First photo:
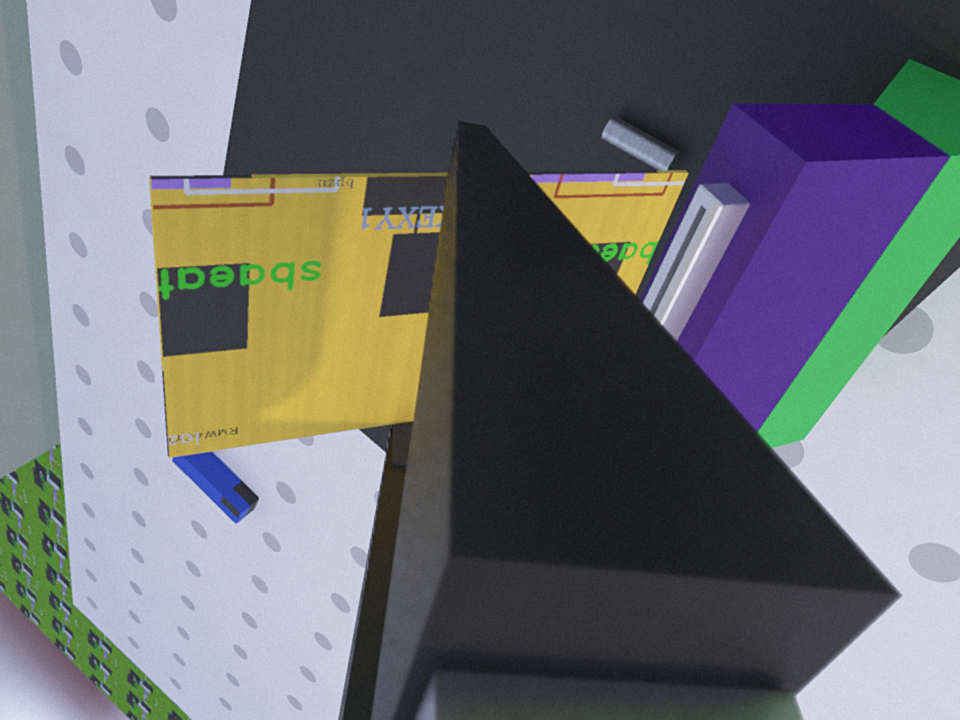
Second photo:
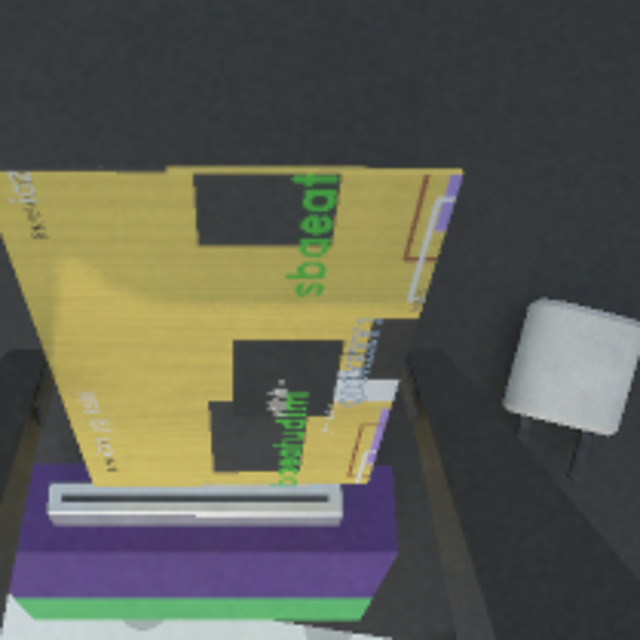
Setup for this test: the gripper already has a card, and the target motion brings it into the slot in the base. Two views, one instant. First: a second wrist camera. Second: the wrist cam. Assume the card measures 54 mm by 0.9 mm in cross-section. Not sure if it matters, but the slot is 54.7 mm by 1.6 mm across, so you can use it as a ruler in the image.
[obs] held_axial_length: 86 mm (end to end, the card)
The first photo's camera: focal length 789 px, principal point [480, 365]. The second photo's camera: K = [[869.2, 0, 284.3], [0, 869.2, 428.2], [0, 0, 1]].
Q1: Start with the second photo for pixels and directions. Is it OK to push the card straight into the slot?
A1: Not yet. Tilt the card's rear end 3° to the near side, pivoting on its leading end. Move the card 7.3 mm left. Then slide it straight in.
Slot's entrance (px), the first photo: [647, 321]
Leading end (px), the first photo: [634, 294]
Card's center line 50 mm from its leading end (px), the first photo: [389, 316]
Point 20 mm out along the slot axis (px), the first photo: [566, 333]
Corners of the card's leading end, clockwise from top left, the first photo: [683, 177], [686, 180], [594, 389], [592, 386]
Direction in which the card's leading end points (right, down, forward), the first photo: [0.90, -0.11, 0.42]
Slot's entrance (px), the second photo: [196, 498]
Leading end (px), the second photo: [232, 484]
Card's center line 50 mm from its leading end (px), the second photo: [228, 345]
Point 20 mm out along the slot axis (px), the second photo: [192, 460]
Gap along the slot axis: 6.4 mm
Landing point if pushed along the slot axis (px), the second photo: [232, 495]
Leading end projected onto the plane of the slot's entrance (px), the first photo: [659, 291]
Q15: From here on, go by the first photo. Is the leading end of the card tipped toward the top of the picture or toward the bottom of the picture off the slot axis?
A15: Down
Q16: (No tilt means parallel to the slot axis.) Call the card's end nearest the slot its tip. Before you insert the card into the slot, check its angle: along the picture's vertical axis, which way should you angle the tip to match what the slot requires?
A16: Up
